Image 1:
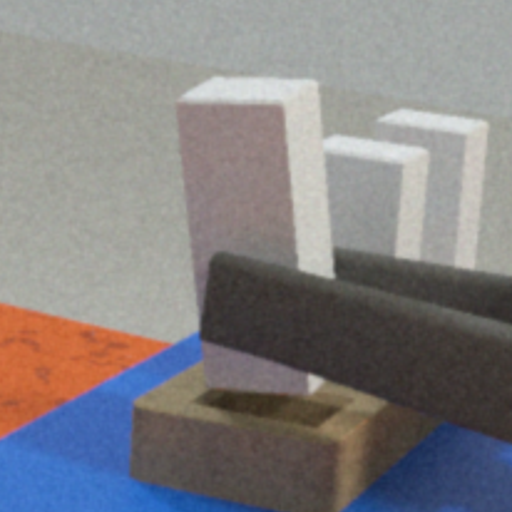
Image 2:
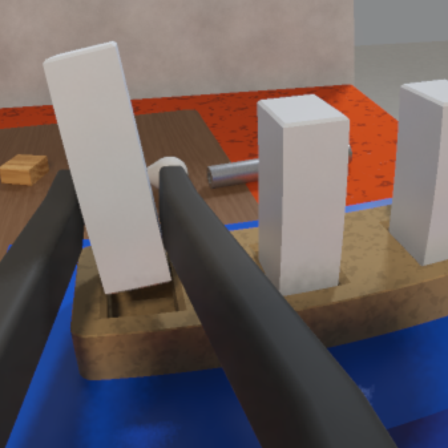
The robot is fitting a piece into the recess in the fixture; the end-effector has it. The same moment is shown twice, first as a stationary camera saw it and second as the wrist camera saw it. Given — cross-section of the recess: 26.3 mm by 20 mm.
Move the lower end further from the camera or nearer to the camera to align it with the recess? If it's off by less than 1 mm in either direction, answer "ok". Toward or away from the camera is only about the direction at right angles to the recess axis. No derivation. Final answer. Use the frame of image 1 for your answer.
ok

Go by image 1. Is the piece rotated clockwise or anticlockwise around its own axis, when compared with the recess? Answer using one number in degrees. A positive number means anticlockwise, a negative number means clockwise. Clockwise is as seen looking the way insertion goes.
0

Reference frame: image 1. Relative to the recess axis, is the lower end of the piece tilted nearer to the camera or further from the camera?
further

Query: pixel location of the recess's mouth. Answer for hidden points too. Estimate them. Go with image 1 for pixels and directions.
[273, 400]

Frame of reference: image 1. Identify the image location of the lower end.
[274, 378]

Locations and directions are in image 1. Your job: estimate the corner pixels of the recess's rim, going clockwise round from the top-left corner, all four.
[199, 401], [237, 378], [345, 399], [311, 424]

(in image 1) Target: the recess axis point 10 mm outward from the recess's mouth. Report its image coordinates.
[276, 357]

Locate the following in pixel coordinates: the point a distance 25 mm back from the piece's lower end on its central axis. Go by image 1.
[264, 270]

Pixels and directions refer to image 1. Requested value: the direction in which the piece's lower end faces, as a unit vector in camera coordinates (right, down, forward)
[0.07, 0.94, 0.33]

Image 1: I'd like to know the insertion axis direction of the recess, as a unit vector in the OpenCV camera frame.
[-0.09, 0.96, 0.25]

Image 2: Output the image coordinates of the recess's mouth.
[140, 284]

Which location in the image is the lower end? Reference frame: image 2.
[137, 269]

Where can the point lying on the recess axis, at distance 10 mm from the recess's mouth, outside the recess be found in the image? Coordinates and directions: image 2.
[137, 256]

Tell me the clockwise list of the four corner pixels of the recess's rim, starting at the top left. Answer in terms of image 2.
[107, 263], [169, 257], [179, 307], [106, 314]

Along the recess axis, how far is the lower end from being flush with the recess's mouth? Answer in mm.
5.2 mm

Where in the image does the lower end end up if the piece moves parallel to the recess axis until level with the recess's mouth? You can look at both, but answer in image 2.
[139, 284]

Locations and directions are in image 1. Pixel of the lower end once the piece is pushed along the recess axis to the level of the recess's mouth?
[272, 401]
